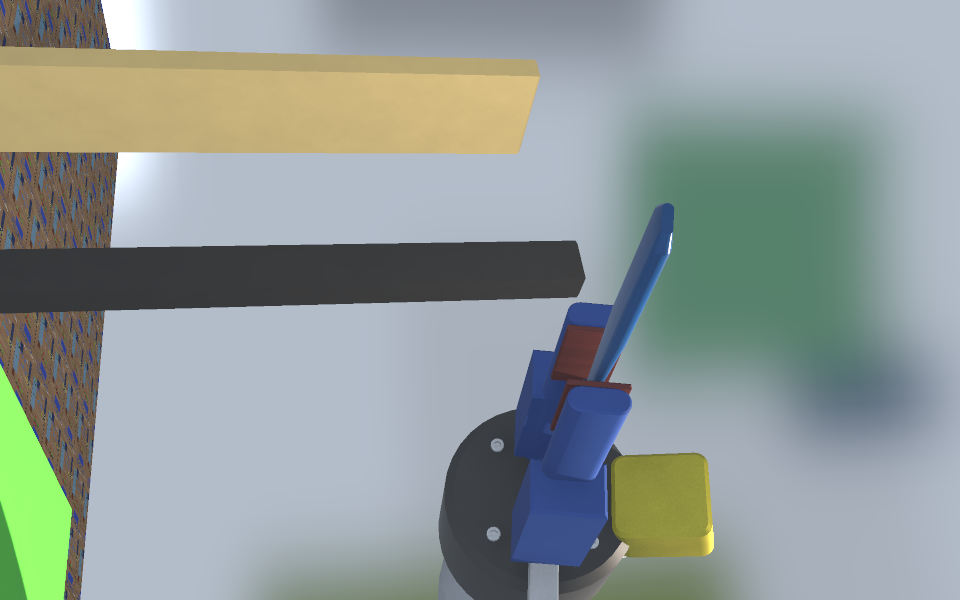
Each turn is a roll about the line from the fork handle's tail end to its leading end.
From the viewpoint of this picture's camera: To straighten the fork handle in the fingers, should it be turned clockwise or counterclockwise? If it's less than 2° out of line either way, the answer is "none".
counterclockwise

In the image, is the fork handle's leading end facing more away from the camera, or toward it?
toward
